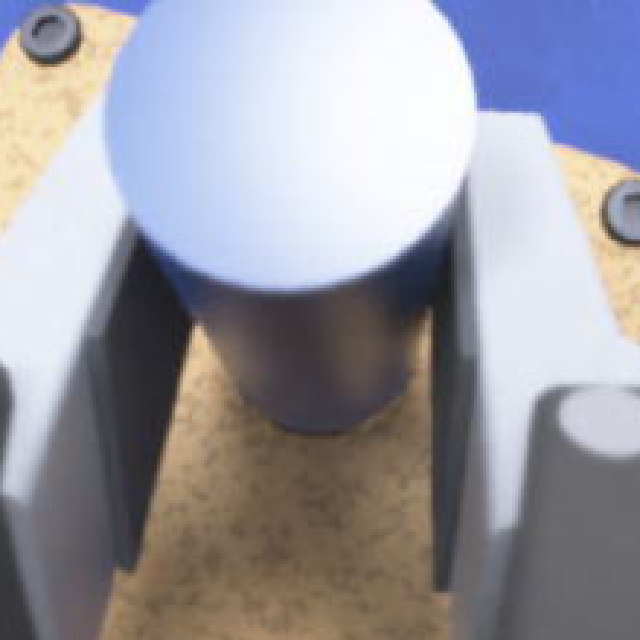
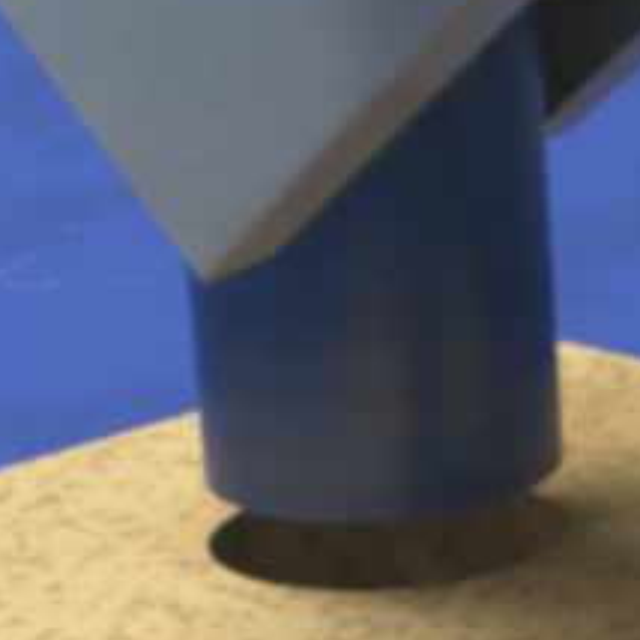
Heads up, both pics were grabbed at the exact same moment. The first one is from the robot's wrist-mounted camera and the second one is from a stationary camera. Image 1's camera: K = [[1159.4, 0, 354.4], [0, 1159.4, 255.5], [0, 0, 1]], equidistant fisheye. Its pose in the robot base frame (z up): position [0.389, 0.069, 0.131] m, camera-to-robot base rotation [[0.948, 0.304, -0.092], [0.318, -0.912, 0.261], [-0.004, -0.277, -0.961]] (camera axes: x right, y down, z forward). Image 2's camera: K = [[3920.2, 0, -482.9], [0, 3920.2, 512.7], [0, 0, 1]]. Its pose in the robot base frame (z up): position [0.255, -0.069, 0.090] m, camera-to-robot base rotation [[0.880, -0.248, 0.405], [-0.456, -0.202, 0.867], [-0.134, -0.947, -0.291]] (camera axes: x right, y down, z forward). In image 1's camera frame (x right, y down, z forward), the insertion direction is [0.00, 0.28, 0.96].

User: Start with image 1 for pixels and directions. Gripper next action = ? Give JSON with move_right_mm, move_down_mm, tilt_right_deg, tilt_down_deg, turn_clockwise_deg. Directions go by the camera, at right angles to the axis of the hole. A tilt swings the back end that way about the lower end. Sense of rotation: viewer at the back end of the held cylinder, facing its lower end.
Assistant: {"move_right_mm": 0.0, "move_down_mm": 0.0, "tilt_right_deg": 0, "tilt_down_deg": 0, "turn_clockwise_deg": 0}
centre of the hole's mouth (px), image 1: (321, 340)
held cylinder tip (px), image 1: (320, 332)
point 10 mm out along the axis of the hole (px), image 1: (318, 317)
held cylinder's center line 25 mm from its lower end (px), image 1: (309, 258)
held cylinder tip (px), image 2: (382, 465)
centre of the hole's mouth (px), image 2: (386, 532)
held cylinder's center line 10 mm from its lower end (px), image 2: (368, 281)
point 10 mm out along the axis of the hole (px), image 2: (373, 350)
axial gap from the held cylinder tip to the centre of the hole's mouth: 3.7 mm
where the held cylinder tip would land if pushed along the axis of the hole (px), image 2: (387, 532)
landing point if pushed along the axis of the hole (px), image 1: (321, 341)
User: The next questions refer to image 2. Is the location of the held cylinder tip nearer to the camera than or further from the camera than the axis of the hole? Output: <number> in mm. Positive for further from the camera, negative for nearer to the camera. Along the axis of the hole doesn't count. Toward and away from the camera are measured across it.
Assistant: 0.0
